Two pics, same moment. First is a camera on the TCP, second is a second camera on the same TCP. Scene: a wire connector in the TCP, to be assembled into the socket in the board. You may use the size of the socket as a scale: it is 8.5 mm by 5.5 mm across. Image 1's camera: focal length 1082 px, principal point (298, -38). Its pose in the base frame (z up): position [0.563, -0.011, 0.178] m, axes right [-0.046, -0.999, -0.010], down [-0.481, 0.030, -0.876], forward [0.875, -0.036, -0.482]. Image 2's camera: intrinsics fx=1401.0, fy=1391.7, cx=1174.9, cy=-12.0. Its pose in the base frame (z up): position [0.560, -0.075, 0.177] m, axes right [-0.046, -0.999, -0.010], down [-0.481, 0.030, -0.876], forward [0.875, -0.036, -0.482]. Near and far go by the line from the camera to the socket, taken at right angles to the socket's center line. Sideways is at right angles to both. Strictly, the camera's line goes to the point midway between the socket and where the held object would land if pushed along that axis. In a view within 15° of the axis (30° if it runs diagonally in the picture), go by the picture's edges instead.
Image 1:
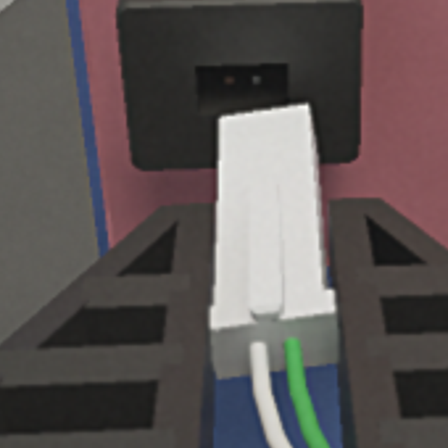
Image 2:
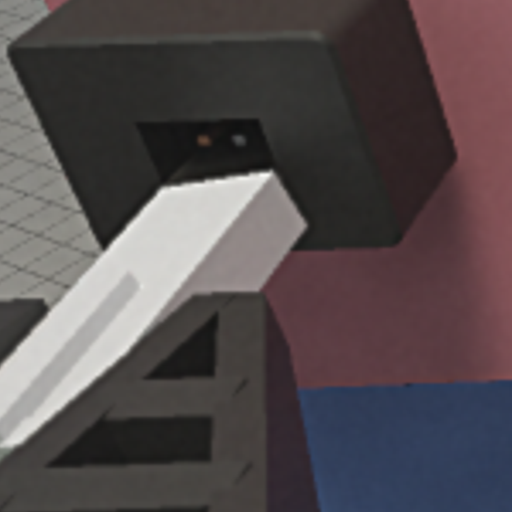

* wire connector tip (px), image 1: (268, 130)
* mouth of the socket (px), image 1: (242, 89)
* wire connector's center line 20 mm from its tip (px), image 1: (273, 301)
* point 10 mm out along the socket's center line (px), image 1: (243, 158)
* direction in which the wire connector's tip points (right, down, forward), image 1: [-0.04, -0.52, 0.86]
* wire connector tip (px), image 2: (238, 204)
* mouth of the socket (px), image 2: (210, 152)
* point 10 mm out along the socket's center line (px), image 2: (124, 241)
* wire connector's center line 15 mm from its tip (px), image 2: (108, 361)
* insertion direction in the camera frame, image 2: [-0.05, -0.48, 0.88]
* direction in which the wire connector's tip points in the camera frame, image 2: [-0.04, -0.52, 0.86]
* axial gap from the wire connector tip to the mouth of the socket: 2.4 mm
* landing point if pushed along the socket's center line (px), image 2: (256, 184)
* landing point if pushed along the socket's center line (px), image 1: (268, 114)
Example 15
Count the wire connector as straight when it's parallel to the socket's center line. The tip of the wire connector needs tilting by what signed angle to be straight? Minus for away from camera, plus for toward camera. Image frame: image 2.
-2°
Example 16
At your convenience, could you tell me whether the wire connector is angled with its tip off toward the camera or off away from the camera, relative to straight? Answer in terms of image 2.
Toward
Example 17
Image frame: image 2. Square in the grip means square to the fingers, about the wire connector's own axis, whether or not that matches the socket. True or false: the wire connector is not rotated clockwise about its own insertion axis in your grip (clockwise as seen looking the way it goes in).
True
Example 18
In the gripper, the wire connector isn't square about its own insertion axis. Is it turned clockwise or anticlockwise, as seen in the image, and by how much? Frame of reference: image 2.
anticlockwise, 8°
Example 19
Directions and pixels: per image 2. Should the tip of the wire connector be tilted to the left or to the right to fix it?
The tip should be tilted to the right.
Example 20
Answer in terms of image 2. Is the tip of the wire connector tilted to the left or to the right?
The tip is tilted to the left.
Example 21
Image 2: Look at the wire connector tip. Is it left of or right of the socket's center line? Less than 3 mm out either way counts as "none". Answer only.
right
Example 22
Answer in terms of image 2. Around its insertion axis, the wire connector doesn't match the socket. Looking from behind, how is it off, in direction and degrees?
Counter-clockwise by 8°
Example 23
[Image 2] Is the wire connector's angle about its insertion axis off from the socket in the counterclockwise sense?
Yes.
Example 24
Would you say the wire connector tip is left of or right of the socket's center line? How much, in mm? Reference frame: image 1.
right, 2.3 mm
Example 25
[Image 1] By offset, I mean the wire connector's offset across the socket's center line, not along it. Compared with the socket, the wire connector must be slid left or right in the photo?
Left
